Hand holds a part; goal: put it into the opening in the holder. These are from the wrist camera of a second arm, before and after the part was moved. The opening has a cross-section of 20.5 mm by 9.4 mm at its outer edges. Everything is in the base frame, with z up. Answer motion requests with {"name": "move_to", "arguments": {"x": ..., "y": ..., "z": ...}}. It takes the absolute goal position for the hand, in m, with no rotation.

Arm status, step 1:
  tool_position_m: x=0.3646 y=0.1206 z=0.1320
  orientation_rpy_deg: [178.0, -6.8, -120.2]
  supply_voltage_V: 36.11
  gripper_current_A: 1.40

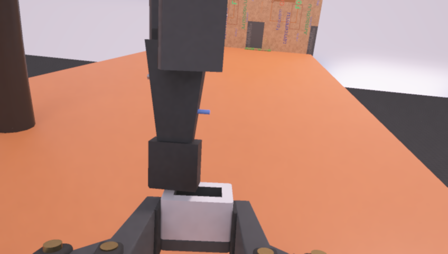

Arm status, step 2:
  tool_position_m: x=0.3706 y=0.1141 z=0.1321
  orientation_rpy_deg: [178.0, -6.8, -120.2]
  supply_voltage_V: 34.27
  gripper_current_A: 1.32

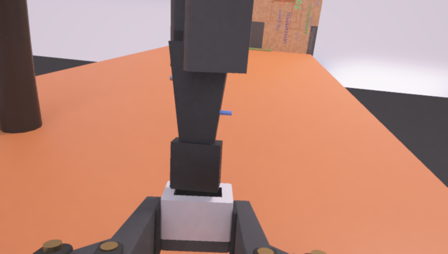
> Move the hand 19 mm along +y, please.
{"name": "move_to", "arguments": {"x": 0.3706, "y": 0.1331, "z": 0.1321}}

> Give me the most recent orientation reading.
[178.0, -6.8, -120.2]

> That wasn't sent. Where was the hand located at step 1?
x=0.3646 y=0.1206 z=0.1320
